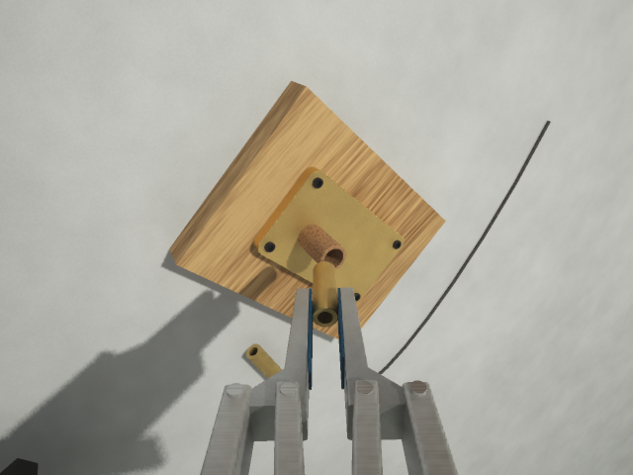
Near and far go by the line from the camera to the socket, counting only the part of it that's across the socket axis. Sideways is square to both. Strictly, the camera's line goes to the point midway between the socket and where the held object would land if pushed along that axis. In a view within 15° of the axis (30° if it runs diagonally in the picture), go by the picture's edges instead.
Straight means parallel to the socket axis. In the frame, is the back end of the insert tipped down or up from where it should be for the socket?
down
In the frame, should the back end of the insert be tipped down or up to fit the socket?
up
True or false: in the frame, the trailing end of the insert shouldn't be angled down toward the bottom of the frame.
True
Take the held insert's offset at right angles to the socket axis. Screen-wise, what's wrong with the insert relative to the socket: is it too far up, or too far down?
It's too far down on the screen.
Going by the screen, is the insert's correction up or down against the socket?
The correction is up on the screen.
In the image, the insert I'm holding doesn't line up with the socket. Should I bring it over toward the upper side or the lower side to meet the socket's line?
upper
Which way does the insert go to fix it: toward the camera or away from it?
Away from the camera, 6 mm.
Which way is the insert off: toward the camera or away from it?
Toward the camera, 6 mm.
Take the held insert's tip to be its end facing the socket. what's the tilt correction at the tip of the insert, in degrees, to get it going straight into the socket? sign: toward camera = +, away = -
+17°
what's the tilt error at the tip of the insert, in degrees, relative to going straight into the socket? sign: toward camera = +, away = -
-17°
